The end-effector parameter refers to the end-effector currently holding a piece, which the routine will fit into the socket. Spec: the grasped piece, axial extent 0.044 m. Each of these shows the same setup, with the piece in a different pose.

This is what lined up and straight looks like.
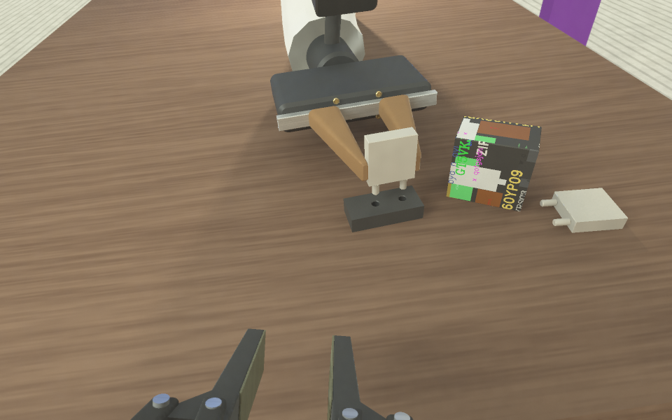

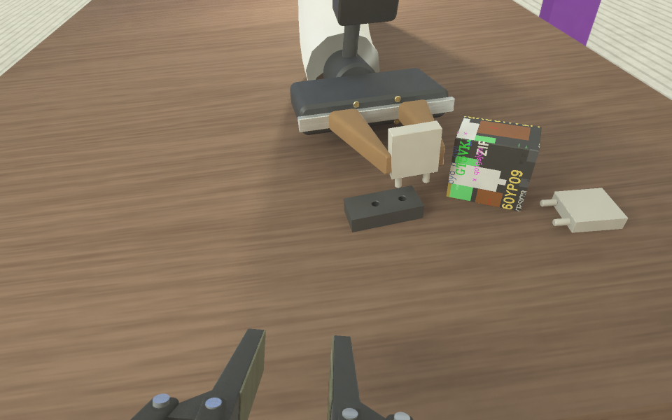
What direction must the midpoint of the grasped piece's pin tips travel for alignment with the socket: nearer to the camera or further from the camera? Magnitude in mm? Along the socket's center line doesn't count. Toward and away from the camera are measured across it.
Nearer, 6.5 mm
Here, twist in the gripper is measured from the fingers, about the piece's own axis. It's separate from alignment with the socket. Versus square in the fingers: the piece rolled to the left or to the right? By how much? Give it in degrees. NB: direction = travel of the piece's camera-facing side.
Left, 3°

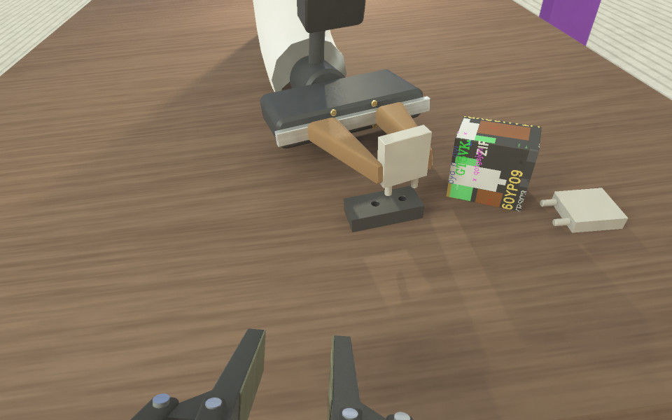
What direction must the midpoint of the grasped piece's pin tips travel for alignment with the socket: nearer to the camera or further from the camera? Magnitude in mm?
Further, 1.9 mm
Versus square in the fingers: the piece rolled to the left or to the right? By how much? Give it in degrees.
Right, 1°

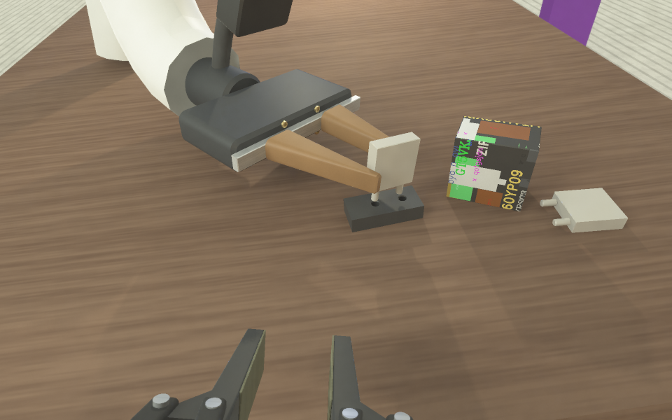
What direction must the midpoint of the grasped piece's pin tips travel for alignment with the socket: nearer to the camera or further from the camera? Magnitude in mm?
Further, 2.2 mm
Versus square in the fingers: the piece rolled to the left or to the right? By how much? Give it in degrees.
Left, 23°

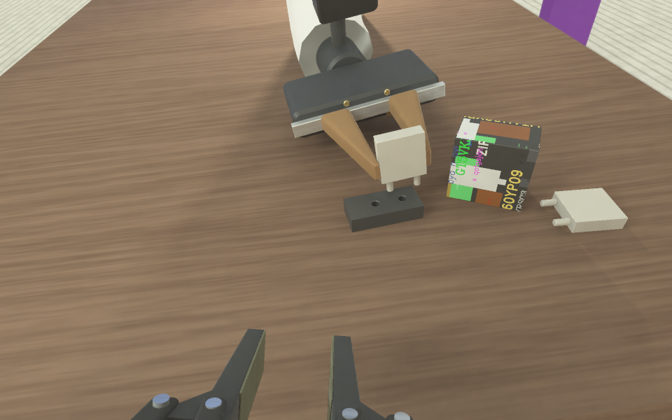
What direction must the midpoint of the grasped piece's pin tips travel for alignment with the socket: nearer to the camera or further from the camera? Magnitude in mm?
Nearer, 11.8 mm
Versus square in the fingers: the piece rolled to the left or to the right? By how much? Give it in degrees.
Left, 5°

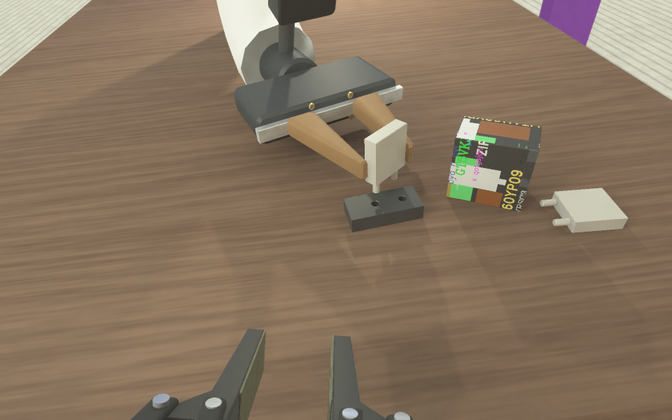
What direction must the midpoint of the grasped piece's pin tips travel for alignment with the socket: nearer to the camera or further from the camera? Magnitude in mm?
Nearer, 10.0 mm
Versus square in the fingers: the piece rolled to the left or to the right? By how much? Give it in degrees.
Right, 19°

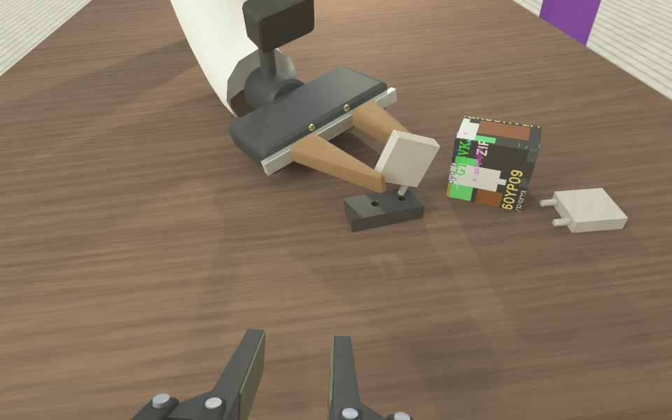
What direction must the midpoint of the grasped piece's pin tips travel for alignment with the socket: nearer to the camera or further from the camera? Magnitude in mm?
Nearer, 2.2 mm
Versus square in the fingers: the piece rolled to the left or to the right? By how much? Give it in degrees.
Left, 26°

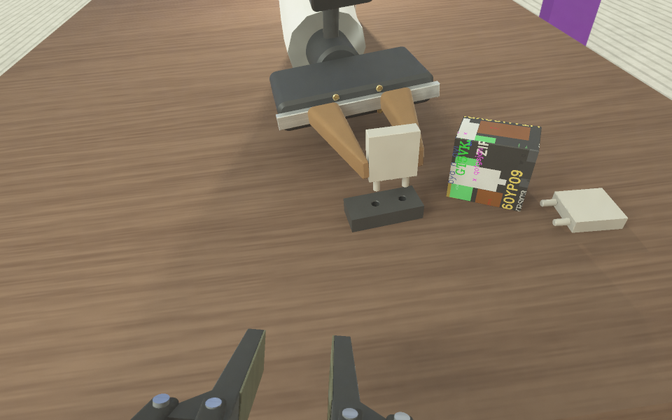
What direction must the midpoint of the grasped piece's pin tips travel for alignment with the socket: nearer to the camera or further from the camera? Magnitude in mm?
Further, 3.3 mm
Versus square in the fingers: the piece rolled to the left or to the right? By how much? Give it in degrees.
Left, 4°
